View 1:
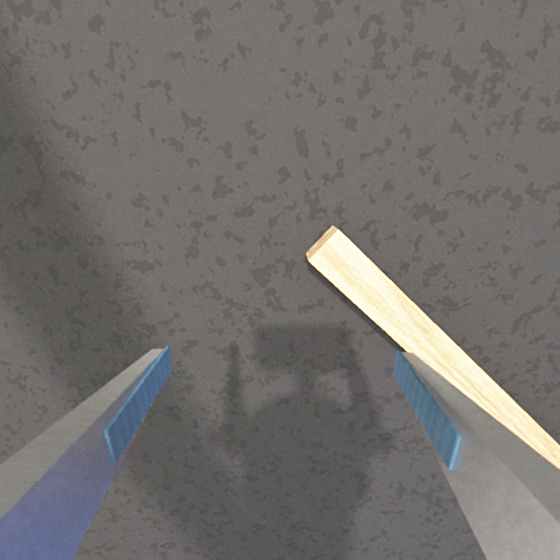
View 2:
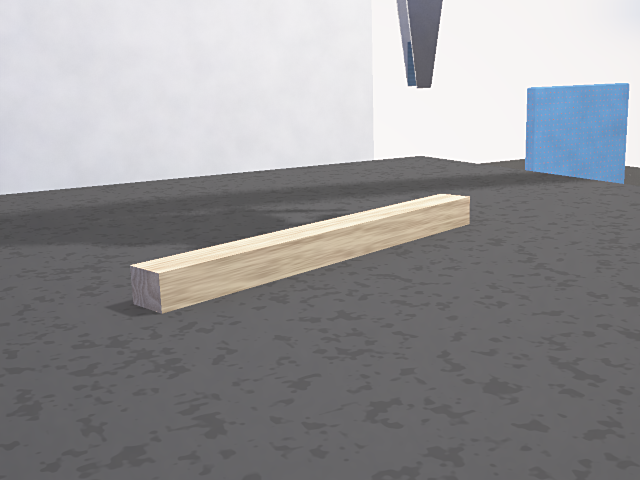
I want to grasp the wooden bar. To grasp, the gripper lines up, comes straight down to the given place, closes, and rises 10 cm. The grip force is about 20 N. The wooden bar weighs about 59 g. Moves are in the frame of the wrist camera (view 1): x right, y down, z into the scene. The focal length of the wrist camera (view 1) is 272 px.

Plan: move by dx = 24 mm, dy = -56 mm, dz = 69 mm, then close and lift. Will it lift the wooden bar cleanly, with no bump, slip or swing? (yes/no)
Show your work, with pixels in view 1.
Open fingertips: (262, 224) and (385, 225)
Their height above the table: 5 mm
Way in: clear.
The fingers overlap it by 14 mm from their tips.
They only catch its edge, so the first finger pushes it aside.
Answer: no
